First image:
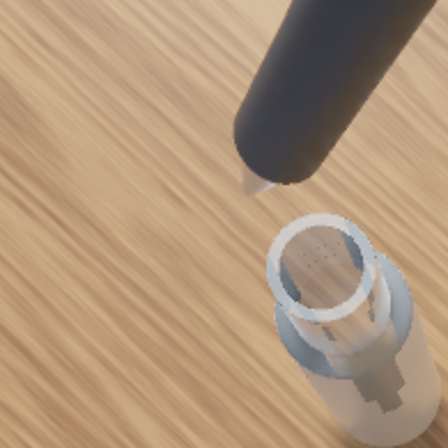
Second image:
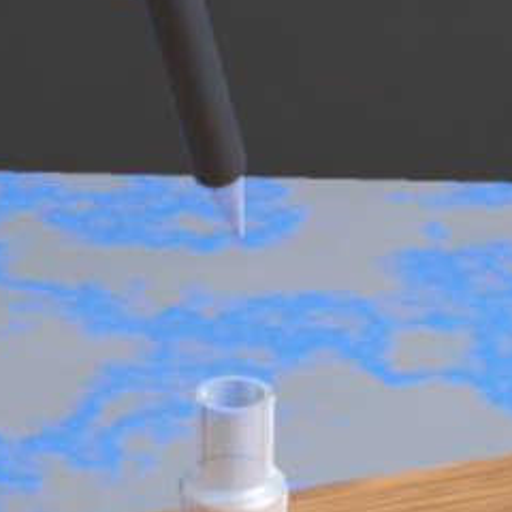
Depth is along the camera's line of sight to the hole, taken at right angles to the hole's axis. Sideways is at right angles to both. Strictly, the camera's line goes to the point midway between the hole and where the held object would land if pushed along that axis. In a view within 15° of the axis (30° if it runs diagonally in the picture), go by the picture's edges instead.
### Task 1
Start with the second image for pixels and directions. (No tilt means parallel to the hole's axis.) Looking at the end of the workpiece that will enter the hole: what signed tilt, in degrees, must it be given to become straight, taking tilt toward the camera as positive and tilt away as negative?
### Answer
20°
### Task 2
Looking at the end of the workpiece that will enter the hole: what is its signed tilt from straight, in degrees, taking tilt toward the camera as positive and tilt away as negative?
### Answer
-20°
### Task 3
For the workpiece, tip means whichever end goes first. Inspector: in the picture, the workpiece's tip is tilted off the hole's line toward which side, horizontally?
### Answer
Right
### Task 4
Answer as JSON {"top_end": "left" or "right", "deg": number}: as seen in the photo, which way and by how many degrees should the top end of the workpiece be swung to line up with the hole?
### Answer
{"top_end": "right", "deg": 12}
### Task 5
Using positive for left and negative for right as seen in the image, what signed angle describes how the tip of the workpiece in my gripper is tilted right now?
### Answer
-12°
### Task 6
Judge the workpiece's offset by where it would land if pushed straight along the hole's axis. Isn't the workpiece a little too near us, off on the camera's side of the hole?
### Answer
No
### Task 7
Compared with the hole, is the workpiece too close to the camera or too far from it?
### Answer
Too far
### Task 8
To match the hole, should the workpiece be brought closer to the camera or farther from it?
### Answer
Closer
